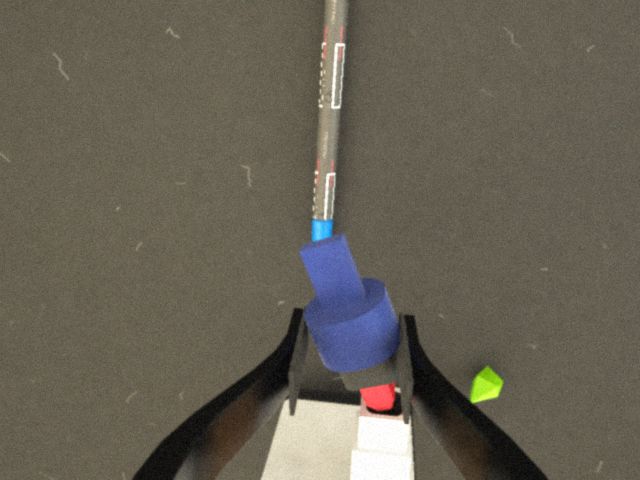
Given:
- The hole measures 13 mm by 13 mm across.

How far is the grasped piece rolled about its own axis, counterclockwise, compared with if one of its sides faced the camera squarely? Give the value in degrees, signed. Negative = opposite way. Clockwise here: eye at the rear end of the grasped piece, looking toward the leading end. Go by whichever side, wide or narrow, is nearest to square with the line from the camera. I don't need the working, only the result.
-17
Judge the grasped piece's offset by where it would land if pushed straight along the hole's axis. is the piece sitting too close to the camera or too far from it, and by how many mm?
too close to the camera, 4 mm
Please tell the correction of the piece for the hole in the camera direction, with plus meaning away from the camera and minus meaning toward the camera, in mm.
+4 mm
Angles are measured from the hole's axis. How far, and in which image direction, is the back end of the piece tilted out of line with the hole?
21° to the left
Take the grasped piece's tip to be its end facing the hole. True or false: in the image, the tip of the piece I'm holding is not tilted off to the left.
True
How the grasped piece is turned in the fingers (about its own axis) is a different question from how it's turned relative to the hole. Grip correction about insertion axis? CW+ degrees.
-5°
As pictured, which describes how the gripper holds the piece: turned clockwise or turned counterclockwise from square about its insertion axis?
It's held turned clockwise from square.
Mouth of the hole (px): (384, 402)
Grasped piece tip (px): (384, 404)
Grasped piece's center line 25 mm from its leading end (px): (364, 351)
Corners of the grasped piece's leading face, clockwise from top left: (377, 399), (392, 397), (392, 408), (376, 411)
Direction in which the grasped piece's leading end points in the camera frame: [0.35, 0.89, 0.31]
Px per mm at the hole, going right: 2.5
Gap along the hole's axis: 3 mm
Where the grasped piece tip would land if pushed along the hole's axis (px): (384, 409)
